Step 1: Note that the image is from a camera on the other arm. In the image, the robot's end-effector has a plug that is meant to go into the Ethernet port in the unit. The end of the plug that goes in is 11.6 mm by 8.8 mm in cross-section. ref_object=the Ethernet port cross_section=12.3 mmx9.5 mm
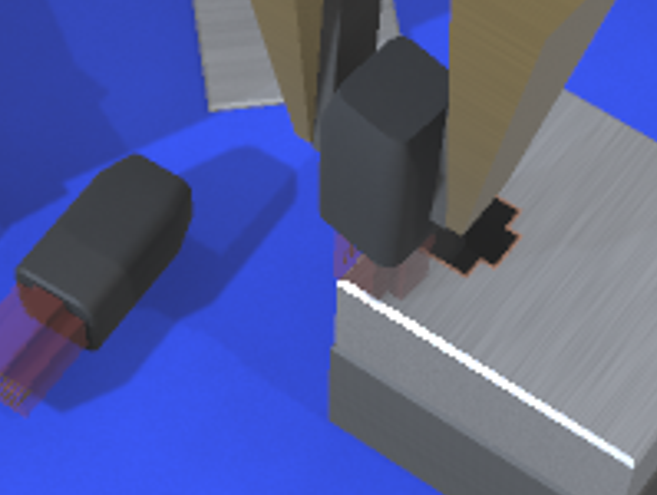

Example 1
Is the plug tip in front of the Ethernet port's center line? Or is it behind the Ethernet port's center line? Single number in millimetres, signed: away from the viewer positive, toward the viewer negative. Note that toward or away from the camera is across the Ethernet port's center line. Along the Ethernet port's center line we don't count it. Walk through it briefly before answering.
Bottom at [382, 262], Ethernet port at [469, 228]
Gap along the axis ≈ 0.7 mm
Pushed straight in, it lands at [382, 265]
Its miss has a component of 44.9 px toward the viewer
Scale that way ≈ 6.5 px/mm
Offset = 44.9 / 6.5 = 6.9 mm
Final answer: -6.9
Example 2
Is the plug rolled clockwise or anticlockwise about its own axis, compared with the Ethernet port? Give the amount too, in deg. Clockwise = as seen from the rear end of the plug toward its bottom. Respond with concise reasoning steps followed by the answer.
Across its bottom, its midline runs from [357, 241] to [407, 284]
Matched to the Ethernet port, that would run from [354, 244] to [410, 281]
So it's rolled about 7° clockwise
Final answer: Clockwise, 7°
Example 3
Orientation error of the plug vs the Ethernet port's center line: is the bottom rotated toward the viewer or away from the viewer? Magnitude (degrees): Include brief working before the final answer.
Bottom at [382, 262]
30 mm back along its center line: [394, 143]
If it were straight, that would be at [392, 120]
The difference has a component of 21.7 px toward the viewer
At about 7.11 px/mm, that's 21.7 / 7.11 = 3.1 mm
Its rear end leans asin(3.1 / 30) = 6° that way, so its bottom points away from the viewer
Final answer: Away, 6°
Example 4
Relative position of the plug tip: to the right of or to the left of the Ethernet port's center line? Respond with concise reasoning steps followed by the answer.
Bottom at [382, 262], Ethernet port at [469, 228]
Gap along the axis ≈ 0.7 mm
Pushed straight in, it lands at [382, 265]
Its miss has a component of 82.7 px to the left
Scale that way ≈ 7.75 px/mm
Offset = 82.7 / 7.75 = 10.7 mm
Final answer: Left
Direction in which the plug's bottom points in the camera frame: [-0.03, 0.36, 0.93]
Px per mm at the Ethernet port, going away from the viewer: 6.4
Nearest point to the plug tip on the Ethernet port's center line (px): [469, 225]
